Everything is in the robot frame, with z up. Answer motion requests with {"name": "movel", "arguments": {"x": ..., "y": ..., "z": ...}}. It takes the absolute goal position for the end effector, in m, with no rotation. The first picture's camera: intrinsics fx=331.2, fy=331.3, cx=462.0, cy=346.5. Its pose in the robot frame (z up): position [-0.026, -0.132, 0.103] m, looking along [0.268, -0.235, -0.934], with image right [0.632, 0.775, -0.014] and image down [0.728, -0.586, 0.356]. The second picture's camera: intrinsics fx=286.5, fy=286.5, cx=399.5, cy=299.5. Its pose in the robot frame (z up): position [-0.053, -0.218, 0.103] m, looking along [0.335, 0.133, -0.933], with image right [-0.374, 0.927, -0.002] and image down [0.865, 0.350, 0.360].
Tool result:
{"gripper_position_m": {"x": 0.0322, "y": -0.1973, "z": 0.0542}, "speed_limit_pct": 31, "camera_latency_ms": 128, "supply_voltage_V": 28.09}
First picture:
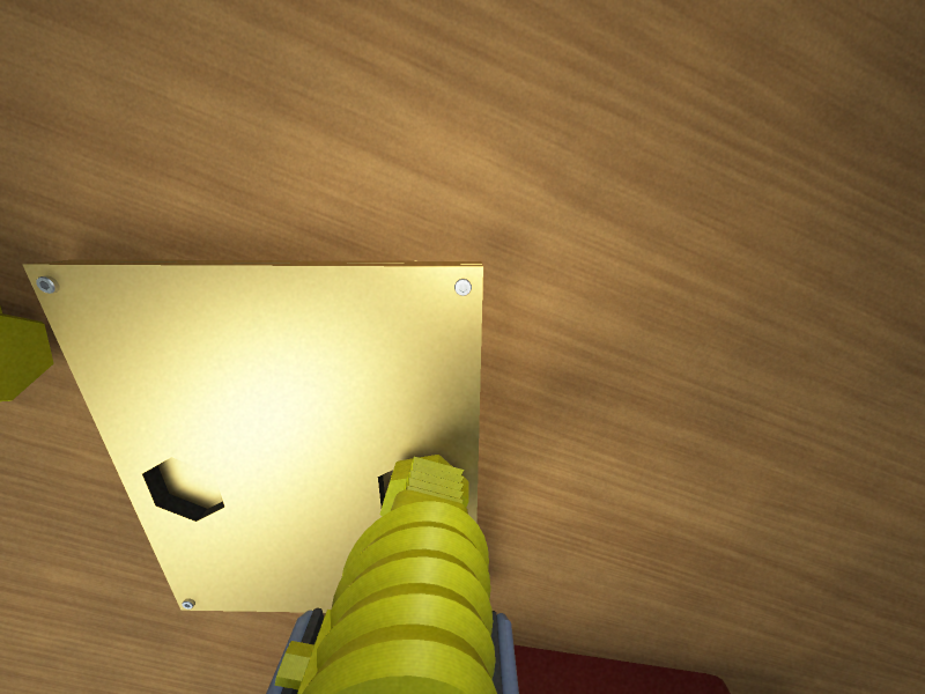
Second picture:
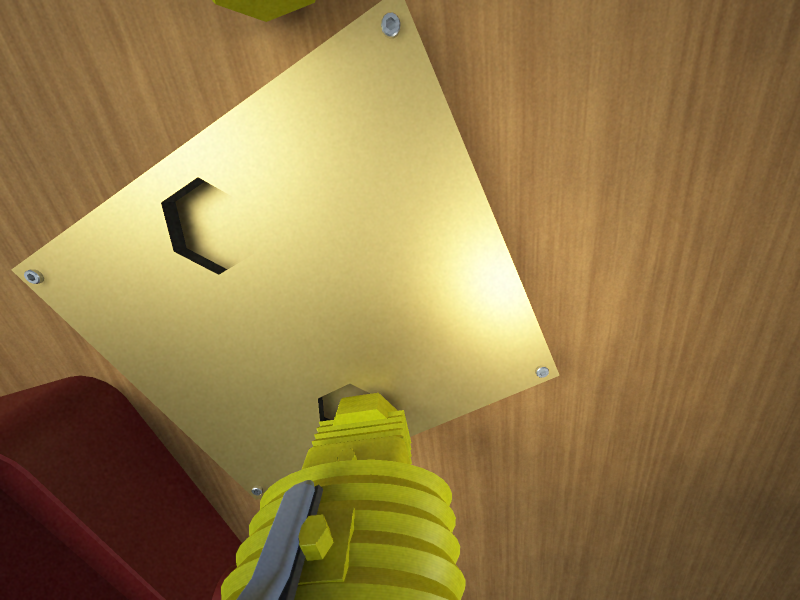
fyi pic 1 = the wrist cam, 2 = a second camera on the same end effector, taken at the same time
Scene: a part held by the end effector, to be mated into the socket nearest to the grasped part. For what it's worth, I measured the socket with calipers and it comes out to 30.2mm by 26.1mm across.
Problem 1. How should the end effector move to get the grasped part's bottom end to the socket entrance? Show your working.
Now at {"x": 0.0322, "y": -0.1973, "z": 0.0542}
Move by {"x": 0.0012, "y": -0.0068, "z": -0.0013}
x: 0.0322 + 0.0012 = 0.0334
y: -0.1973 - 0.0068 = -0.2041
z: 0.0542 - 0.0013 = 0.0529
So: {"name": "movel", "arguments": {"x": 0.0334, "y": -0.2041, "z": 0.0529}}
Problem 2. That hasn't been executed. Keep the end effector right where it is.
{"name": "movel", "arguments": {"x": 0.0322, "y": -0.1973, "z": 0.0542}}
